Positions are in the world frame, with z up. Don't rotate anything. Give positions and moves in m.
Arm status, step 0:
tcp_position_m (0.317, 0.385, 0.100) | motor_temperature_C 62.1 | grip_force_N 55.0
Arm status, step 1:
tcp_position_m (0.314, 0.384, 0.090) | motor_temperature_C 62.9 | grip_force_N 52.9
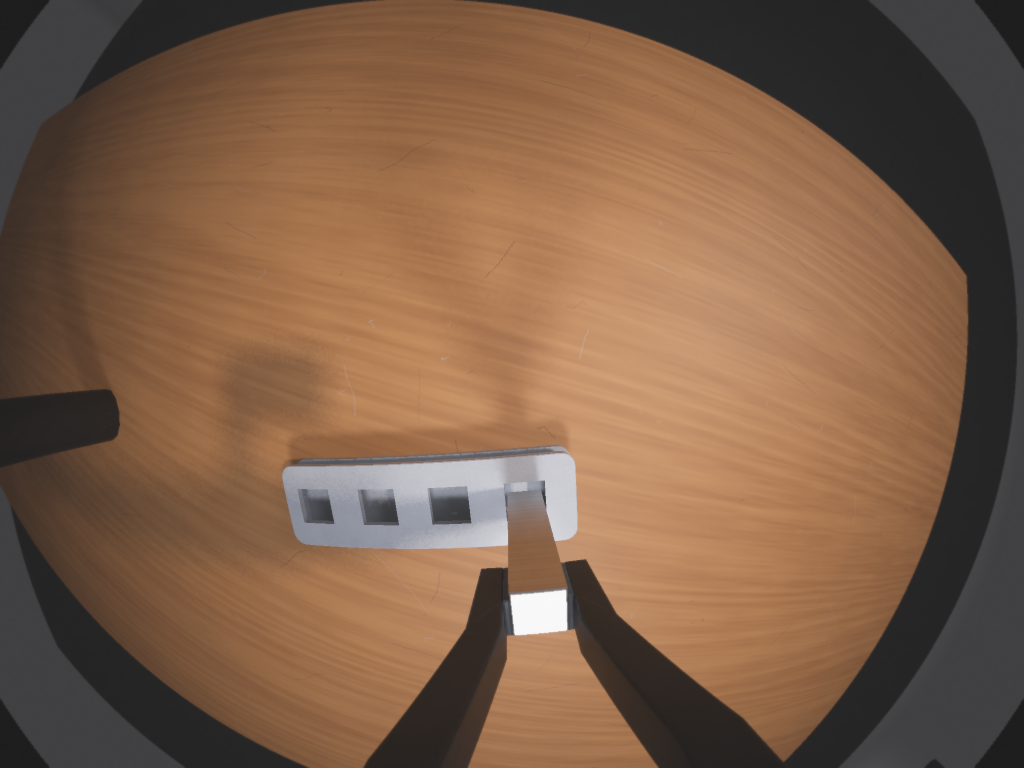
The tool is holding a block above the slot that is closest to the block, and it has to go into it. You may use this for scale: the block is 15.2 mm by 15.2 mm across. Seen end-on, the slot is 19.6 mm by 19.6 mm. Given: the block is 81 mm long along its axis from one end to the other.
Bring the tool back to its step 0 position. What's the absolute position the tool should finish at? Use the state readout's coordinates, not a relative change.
(0.317, 0.385, 0.100)
